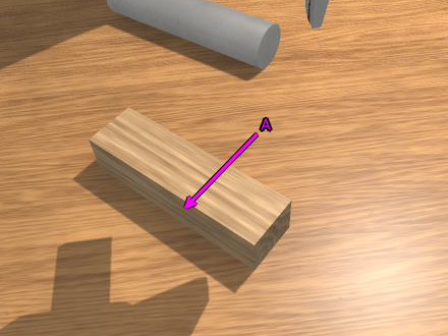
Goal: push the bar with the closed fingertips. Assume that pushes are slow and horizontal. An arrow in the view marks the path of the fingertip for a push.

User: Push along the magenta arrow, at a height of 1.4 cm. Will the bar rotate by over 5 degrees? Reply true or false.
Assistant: true
